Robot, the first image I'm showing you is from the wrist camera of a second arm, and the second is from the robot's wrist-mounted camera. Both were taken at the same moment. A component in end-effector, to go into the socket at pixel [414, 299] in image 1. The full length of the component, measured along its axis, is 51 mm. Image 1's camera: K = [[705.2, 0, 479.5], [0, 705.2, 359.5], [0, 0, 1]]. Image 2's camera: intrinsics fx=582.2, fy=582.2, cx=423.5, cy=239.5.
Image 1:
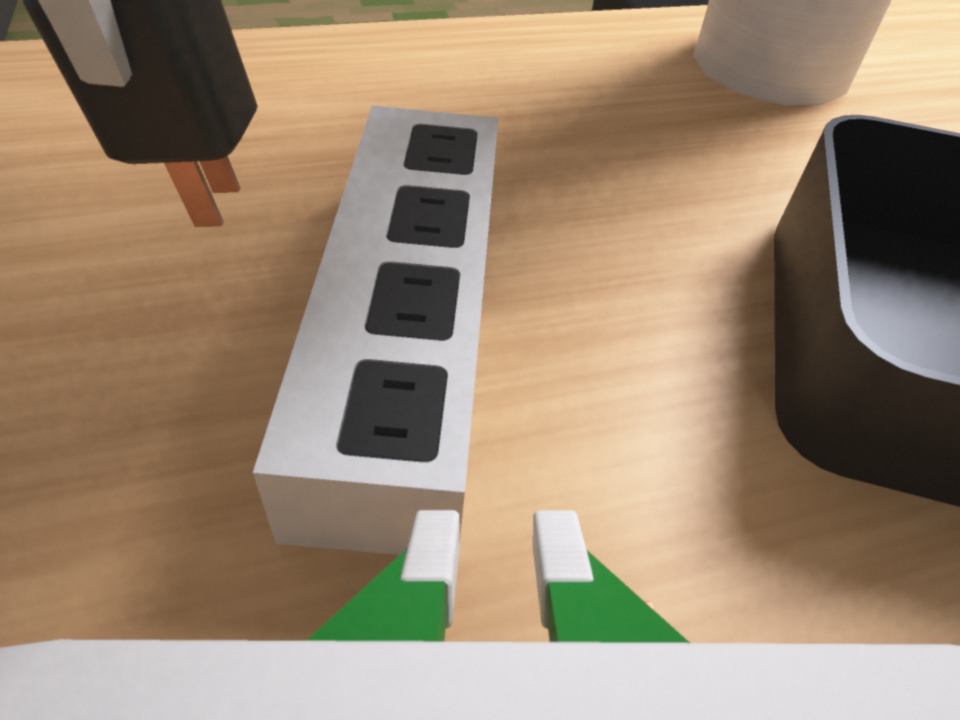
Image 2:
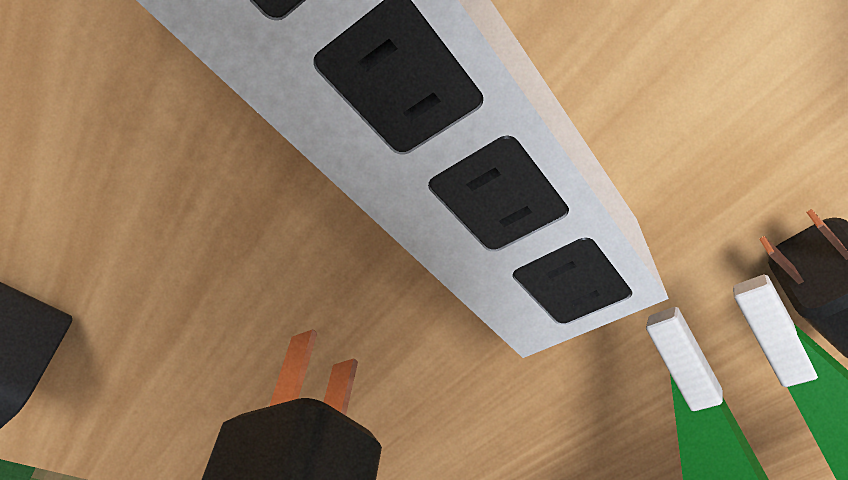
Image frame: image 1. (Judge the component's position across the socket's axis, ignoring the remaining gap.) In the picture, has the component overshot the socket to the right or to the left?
It has overshot to the left.
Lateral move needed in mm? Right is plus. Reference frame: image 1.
42.0 mm
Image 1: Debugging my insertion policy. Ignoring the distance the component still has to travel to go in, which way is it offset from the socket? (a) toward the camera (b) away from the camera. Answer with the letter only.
b
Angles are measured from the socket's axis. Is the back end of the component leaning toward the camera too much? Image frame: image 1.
No
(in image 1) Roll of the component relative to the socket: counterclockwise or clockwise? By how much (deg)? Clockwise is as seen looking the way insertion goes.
0°
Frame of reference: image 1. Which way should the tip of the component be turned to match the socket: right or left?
Left
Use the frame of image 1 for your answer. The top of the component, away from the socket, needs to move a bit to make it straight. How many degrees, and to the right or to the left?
9° to the right
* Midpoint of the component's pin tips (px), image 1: (218, 208)
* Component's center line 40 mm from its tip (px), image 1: (139, 28)
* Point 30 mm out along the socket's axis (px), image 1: (414, 197)
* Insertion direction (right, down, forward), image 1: [-0.07, 0.66, 0.75]
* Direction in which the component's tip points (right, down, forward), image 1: [0.09, 0.67, 0.74]
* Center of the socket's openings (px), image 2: (499, 198)
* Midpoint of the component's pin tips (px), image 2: (325, 348)
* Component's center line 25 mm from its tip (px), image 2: (294, 463)
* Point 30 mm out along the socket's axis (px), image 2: (516, 308)
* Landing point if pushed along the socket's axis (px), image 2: (336, 278)
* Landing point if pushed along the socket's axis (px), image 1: (236, 275)
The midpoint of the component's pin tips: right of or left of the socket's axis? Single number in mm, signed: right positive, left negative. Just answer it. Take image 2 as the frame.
-36.4
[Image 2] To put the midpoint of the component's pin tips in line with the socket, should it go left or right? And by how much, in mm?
Right, 36.4 mm
